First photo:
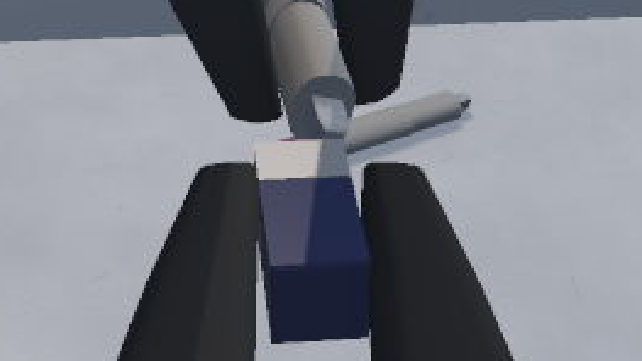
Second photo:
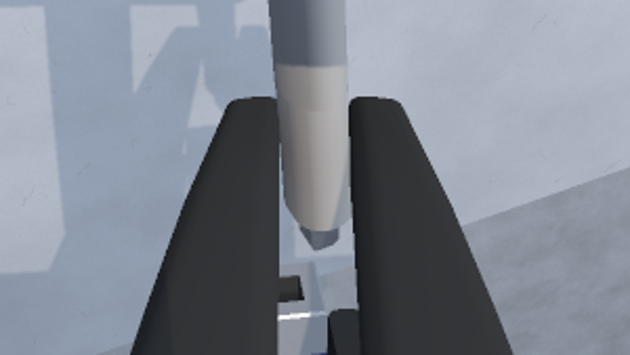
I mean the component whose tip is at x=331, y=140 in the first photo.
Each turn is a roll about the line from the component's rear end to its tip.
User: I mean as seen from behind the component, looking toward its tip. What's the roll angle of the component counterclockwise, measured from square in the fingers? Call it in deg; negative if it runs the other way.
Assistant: +24
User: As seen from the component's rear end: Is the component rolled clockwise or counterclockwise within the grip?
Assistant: counterclockwise
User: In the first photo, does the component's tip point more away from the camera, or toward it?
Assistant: toward
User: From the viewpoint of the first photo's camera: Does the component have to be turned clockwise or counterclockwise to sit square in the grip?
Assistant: counterclockwise
